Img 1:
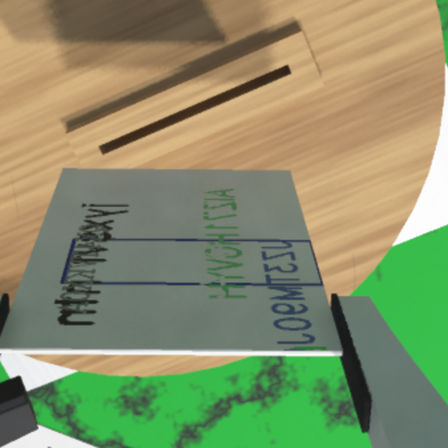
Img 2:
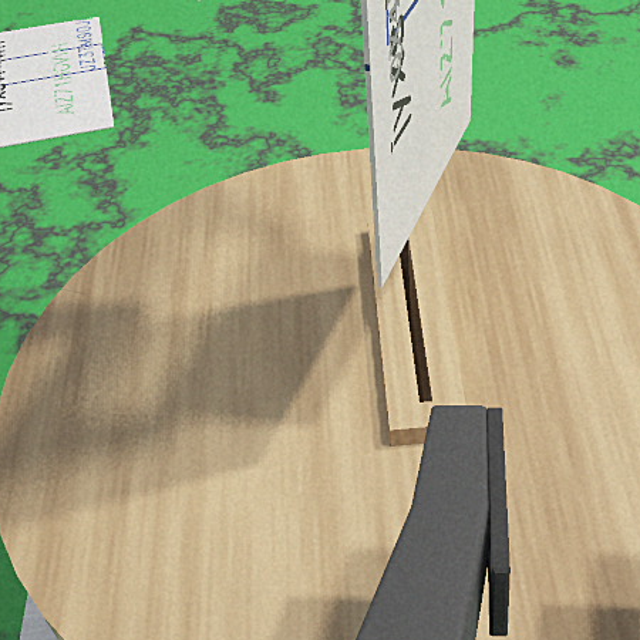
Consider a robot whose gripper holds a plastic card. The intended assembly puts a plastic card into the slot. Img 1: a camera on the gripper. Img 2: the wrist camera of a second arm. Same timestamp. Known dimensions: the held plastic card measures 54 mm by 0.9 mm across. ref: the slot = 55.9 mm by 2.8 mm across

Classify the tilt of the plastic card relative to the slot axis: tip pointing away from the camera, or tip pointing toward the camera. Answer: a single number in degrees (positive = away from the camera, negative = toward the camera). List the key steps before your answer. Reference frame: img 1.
Tip at (176, 170)
50 mm back along its center line: (173, 257)
If it were straight, that would be at (173, 255)
The difference has a component of 1.8 px away from the camera
At about 4.84 px/mm, that's 1.8 / 4.84 = 0.4 mm
Its back end leans asin(0.4 / 50) = 0° that way
=> 0

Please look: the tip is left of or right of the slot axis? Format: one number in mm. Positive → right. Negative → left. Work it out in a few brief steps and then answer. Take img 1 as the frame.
Tip at (176, 170), slot at (193, 110)
Gap along the axis ≈ 35.0 mm
Pushed straight in, it lands at (178, 129)
Its miss has a component of 15.3 px left
Scale that way ≈ 3.7 px/mm
Offset = 15.3 / 3.7 = 4.1 mm
=> -4.1

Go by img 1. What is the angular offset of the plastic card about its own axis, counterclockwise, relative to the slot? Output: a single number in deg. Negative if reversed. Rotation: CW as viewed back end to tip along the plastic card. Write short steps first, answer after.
Across its tip, its midline runs from (68, 169) to (284, 171)
Matched to the slot, that would run from (79, 211) to (276, 128)
So it's rolled about 24° clockwise
=> -24

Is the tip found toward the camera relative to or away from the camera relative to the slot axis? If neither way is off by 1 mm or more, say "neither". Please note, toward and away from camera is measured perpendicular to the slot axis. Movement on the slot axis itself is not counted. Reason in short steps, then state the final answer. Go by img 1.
Img 1: tip at (176, 170), slot at (193, 110)
Img 2: tip at (427, 197), slot at (413, 309)
Let g be the gap along the axis, d the offset away from img 1's camera, and s the offset to the right in img 1
s ≈ -4.1 mm
In img 1 it looks 14.2 mm out along the axis: 0.26 g + 0.96 d + 0.03 s = 14.2
In img 2 it looks 21.4 mm out along the axis: 0.73 g - 0.24 d + 0.65 s = 21.4
Solving: g = 34.8 mm, d = 5.5 mm
=> away

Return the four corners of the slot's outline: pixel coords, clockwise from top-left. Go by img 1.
(98, 146), (287, 64), (291, 73), (102, 155)

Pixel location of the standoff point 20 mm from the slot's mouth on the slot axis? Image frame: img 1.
(194, 131)

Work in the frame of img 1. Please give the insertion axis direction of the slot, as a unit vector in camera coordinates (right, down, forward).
[0.00, -0.35, 0.94]

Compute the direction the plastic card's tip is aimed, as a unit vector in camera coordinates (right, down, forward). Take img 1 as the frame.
[0.00, -0.36, 0.93]

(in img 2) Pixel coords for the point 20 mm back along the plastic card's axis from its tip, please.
(427, 105)

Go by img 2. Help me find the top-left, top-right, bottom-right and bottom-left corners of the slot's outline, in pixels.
(396, 230), (407, 229), (432, 401), (419, 402)

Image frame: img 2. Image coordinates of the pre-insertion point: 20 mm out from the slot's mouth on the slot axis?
(410, 239)

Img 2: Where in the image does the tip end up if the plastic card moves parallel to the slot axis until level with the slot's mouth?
(429, 326)

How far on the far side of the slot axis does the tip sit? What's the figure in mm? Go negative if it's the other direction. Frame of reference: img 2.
-5.7
